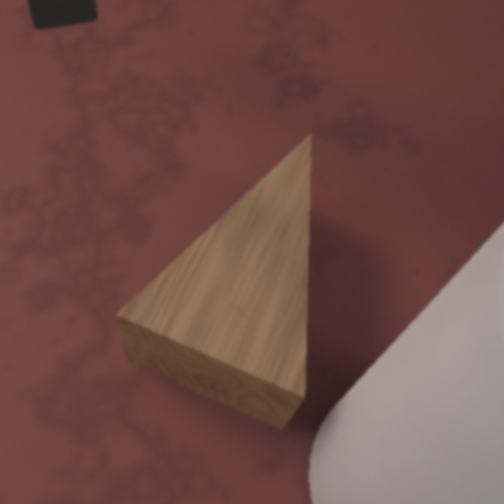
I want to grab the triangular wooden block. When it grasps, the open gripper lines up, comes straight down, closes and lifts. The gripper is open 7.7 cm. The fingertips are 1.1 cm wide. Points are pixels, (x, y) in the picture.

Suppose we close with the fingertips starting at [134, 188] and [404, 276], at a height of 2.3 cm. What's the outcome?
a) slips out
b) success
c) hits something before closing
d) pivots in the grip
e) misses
b
